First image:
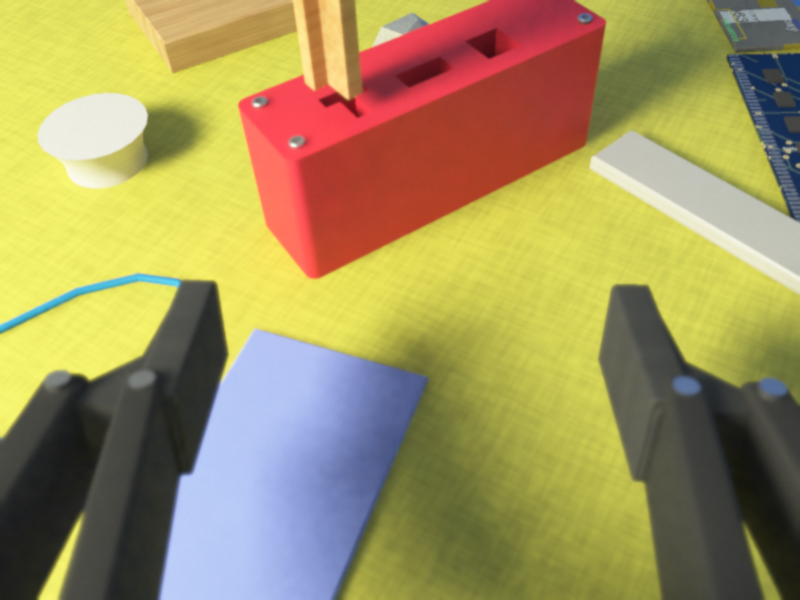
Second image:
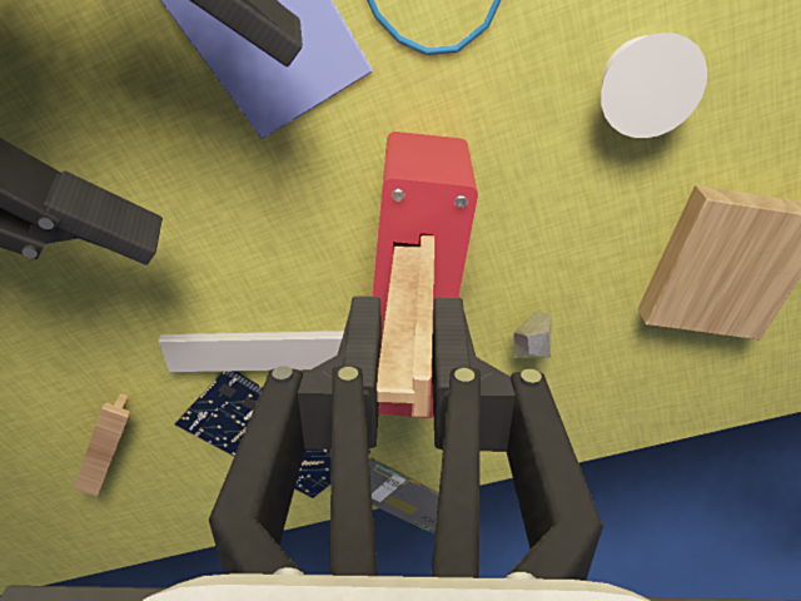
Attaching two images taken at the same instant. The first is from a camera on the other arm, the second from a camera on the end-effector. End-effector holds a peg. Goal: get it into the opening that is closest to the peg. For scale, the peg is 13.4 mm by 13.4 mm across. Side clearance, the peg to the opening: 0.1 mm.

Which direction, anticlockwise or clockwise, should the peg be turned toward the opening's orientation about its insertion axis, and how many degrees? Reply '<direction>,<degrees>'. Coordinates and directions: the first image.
clockwise,6
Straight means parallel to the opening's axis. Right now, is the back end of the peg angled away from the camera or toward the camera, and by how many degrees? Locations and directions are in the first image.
Toward the camera, 3 degrees
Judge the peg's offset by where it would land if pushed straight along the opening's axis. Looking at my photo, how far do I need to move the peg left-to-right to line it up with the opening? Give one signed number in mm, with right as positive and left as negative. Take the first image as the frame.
+2 mm
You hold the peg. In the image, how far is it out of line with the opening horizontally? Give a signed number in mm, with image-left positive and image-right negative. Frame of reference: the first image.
+2 mm
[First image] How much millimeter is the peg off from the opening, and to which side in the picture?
2 mm to the left
